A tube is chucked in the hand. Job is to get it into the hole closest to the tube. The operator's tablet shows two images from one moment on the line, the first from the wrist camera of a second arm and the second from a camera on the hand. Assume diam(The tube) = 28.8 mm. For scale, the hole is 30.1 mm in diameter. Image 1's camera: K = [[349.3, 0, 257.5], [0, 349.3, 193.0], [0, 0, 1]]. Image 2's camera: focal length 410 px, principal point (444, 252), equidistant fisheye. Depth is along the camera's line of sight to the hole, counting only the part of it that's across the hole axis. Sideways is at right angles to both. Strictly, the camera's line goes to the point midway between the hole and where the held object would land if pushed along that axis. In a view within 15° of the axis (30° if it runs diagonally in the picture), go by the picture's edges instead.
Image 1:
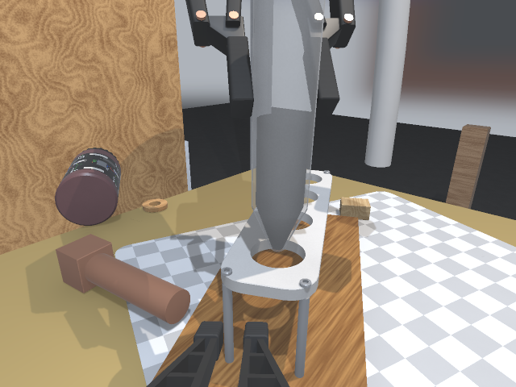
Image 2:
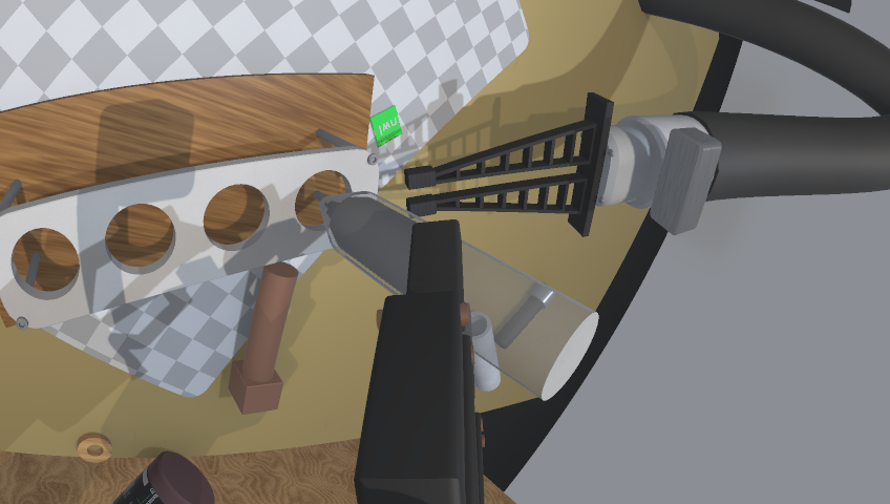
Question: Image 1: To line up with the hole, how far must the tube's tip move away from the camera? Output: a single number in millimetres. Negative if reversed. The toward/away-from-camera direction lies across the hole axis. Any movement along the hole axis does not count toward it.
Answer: 0

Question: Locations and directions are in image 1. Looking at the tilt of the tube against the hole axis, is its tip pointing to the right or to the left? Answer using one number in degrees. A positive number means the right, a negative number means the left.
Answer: -1
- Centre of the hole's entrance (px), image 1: (277, 252)
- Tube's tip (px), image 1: (277, 248)
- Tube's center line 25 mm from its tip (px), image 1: (279, 207)
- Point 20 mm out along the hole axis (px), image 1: (278, 219)
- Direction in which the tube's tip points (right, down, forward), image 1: [-0.02, 0.91, 0.42]
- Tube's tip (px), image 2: (326, 203)
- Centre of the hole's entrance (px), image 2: (324, 201)
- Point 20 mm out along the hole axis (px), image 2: (345, 217)
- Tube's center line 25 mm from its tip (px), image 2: (356, 223)
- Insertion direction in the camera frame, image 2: [-0.67, -0.44, 0.60]
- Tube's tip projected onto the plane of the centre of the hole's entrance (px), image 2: (323, 202)
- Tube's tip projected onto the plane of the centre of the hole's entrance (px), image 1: (277, 252)
